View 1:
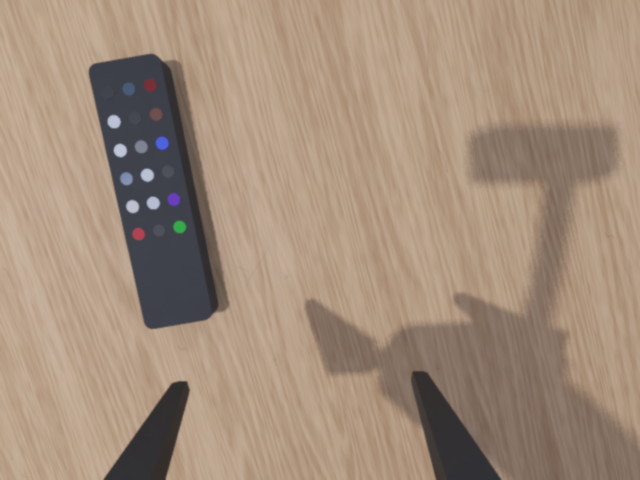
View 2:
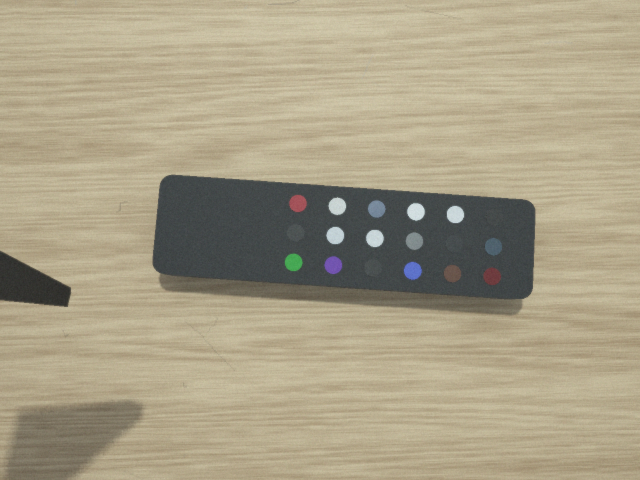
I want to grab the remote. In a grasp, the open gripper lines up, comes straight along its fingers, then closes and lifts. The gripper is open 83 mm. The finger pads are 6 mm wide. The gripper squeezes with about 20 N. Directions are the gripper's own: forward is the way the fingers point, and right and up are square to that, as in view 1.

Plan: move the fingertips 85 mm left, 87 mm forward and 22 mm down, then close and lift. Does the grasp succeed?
Yes.

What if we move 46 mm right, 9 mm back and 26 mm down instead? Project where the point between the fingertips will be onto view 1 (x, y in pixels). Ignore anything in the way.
(423, 439)

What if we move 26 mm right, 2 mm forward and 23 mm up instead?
(372, 328)

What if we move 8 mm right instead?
(321, 379)

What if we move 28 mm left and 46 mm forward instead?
(242, 303)

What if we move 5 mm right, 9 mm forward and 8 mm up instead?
(313, 348)

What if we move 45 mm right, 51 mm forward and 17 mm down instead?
(391, 316)

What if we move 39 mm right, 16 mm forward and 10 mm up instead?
(397, 326)

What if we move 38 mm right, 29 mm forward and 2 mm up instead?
(388, 319)
